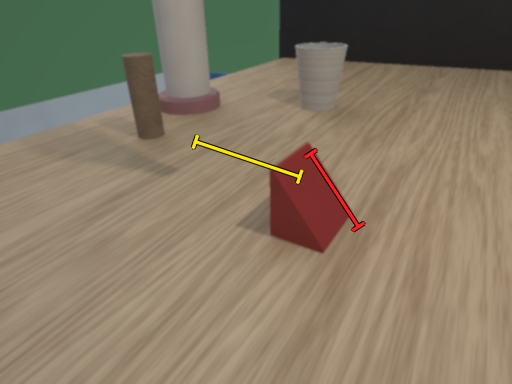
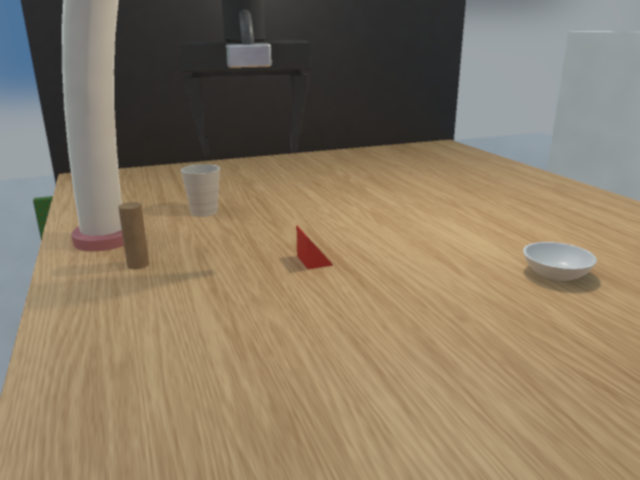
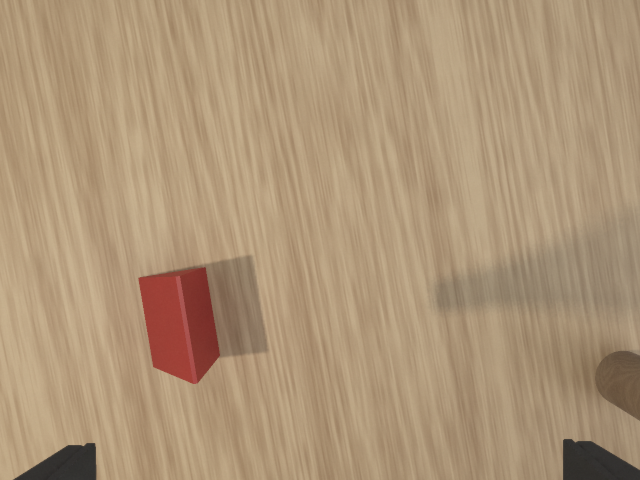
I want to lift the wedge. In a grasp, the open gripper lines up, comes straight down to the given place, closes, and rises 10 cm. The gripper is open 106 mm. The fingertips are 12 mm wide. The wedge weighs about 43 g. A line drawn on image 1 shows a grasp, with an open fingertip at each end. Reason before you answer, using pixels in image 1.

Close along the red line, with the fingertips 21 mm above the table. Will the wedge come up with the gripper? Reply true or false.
Open fingertips: (310, 153) and (358, 226)
Way in: clear.
The fingers overlap it by 14 mm from their tips.
They meet a corner or a slope.
That's too steep for friction to hold.
Answer: false
